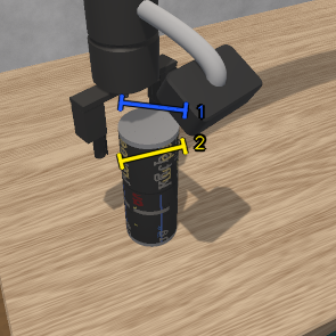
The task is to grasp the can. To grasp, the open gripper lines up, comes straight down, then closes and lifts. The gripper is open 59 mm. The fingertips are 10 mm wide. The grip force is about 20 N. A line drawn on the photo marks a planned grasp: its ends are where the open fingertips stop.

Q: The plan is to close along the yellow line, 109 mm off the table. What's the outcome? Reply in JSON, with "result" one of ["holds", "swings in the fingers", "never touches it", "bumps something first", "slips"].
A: {"result": "holds"}
